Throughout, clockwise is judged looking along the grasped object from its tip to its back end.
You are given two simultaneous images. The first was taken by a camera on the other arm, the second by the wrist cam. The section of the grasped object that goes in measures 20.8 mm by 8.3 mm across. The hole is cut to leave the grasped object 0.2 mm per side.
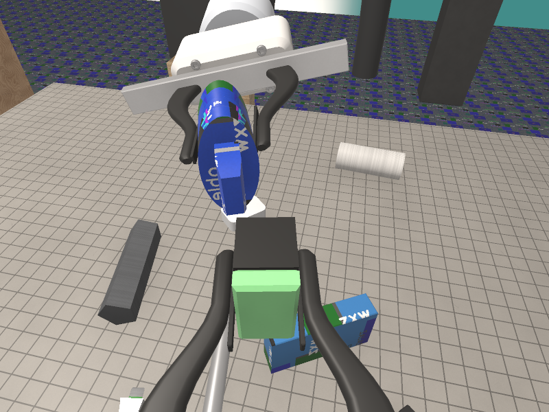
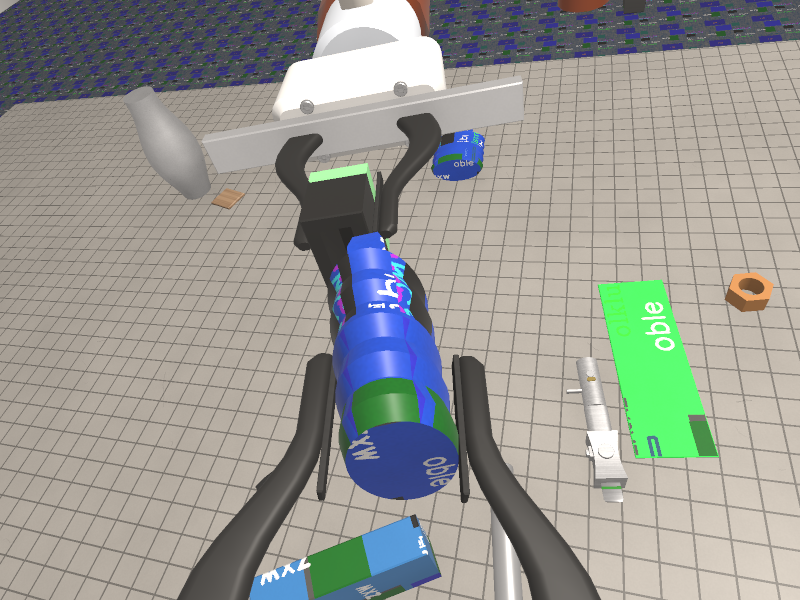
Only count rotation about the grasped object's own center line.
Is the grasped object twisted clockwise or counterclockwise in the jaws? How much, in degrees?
clockwise, 9.9 deg
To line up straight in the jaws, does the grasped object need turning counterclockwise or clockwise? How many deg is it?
counterclockwise, 9.9 deg
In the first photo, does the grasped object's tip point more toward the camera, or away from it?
toward
